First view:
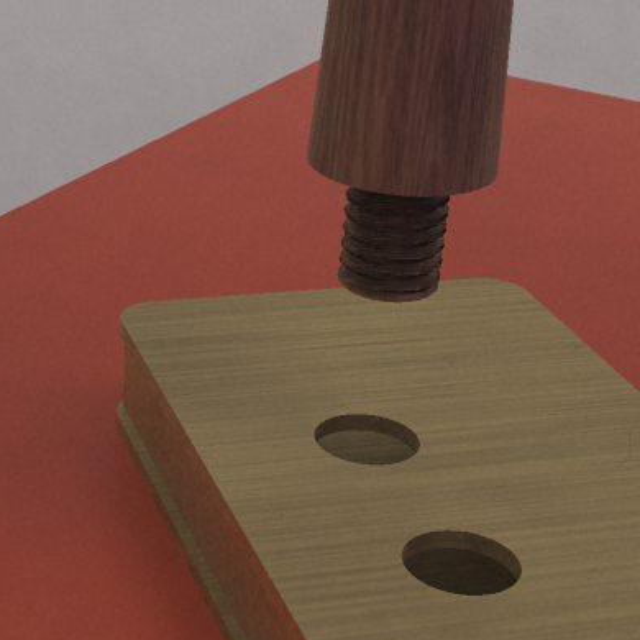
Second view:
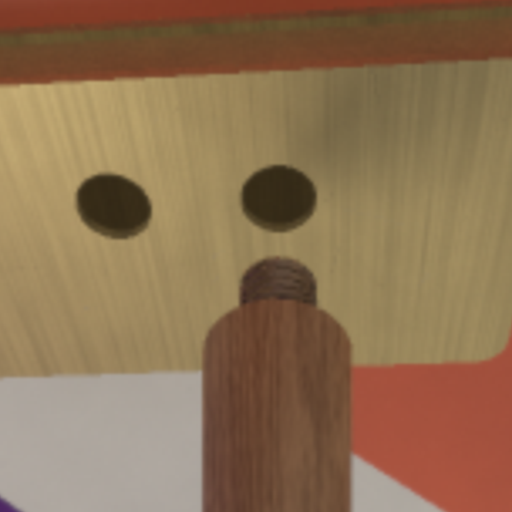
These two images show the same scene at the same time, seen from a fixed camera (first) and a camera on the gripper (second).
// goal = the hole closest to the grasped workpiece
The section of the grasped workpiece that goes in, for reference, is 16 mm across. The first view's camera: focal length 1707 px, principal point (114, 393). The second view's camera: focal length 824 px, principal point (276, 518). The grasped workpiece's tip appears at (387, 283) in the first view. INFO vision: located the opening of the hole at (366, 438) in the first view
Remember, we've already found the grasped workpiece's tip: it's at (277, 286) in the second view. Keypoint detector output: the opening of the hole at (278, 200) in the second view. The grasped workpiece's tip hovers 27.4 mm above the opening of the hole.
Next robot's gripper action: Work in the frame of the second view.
It's lined up and straight, so slide it straight in.
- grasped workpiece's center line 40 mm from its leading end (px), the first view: (417, 26)
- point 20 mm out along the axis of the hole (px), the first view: (379, 326)
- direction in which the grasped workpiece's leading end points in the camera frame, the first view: [-0.03, 0.89, 0.46]
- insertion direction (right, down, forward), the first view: [-0.03, 0.89, 0.46]
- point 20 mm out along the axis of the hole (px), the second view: (278, 260)
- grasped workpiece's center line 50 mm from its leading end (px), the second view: (276, 487)
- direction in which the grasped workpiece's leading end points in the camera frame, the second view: [0.01, -0.84, 0.55]
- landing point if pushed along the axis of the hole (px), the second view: (278, 201)
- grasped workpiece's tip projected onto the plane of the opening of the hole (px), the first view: (369, 438)
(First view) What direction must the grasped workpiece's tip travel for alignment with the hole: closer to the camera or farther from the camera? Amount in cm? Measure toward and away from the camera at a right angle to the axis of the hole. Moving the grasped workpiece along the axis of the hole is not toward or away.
closer, 0.02 cm
